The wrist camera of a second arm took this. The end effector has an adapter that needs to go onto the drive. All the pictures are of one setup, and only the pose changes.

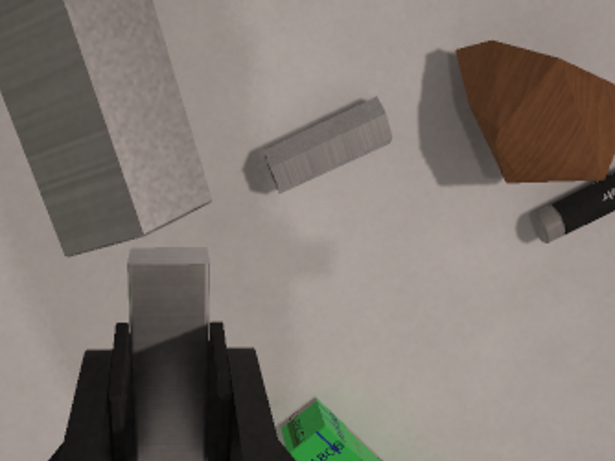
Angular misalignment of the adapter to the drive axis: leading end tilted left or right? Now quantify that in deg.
18.0 degrees right

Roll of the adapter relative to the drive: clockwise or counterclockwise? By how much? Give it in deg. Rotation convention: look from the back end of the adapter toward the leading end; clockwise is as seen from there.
21.1 degrees clockwise

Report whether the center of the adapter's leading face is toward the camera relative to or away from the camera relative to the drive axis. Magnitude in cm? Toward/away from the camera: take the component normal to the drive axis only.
0.01 cm toward

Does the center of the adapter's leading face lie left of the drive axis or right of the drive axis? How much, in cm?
0.40 cm left

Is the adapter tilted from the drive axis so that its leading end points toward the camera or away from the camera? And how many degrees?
0.2 degrees toward
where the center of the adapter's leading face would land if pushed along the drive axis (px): [135, 256]
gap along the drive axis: 0.37 cm

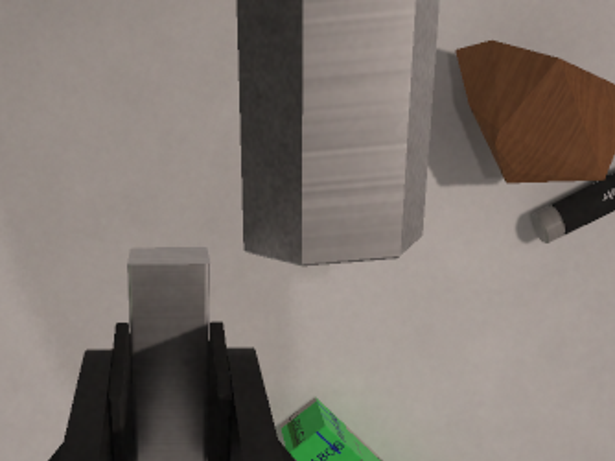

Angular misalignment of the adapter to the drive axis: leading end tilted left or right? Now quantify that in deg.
3.5 degrees right

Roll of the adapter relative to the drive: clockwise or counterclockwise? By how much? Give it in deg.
1.0 degrees counterclockwise

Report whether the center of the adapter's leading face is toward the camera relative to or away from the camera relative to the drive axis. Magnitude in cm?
0.15 cm toward

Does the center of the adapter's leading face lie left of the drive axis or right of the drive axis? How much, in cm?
1.88 cm right

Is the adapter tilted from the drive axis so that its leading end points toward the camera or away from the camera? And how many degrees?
0.7 degrees away
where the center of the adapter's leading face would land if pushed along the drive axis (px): [331, 259]
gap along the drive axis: 0.15 cm

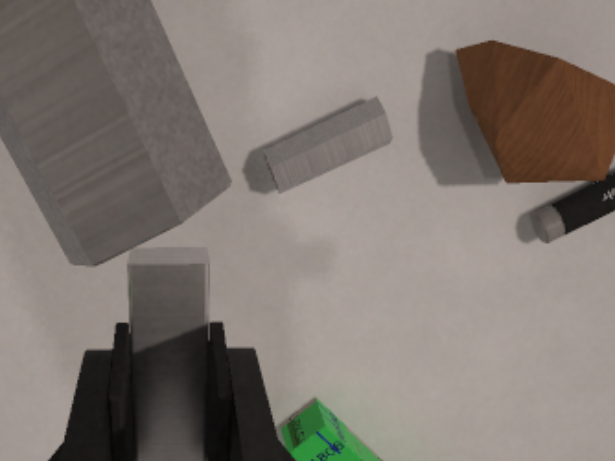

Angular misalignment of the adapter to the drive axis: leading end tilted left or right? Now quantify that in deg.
26.1 degrees right

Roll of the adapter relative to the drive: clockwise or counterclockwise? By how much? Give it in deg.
7.6 degrees clockwise

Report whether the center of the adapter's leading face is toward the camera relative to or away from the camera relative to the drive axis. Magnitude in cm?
0.62 cm toward

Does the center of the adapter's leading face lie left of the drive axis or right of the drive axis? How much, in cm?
0.21 cm left

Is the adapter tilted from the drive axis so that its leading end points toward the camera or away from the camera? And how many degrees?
1.6 degrees toward
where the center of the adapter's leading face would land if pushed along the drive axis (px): [150, 267]
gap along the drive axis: 0.44 cm

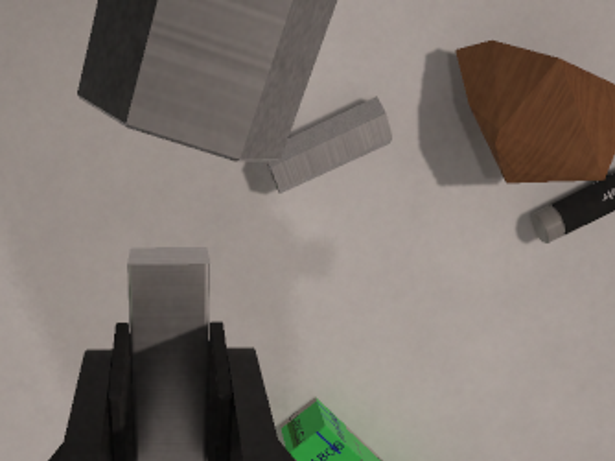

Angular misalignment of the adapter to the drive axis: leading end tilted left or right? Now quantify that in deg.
17.5 degrees left

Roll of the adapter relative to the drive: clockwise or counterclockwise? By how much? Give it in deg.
1.2 degrees counterclockwise

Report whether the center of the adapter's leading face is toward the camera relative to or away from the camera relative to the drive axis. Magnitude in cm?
1.36 cm toward

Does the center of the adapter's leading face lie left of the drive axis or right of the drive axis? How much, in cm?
0.13 cm right

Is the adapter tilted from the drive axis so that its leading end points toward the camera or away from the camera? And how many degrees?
4.0 degrees away
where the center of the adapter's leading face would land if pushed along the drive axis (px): [180, 283]
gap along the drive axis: 1.46 cm

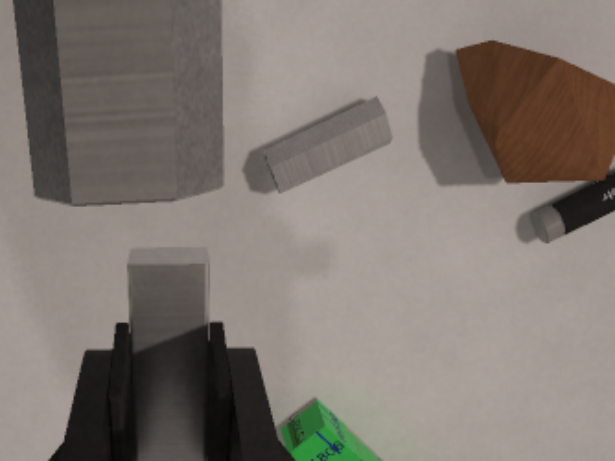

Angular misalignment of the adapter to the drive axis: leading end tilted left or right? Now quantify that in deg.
1.9 degrees right

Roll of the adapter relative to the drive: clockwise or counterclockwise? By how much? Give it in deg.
0.1 degrees clockwise

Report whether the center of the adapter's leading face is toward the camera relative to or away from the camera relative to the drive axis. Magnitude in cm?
0.71 cm toward

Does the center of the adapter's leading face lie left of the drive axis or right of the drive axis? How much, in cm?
0.43 cm left

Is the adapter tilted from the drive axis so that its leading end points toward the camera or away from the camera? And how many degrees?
1.5 degrees toward
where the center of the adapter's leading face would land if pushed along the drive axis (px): [131, 270]
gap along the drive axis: 0.81 cm
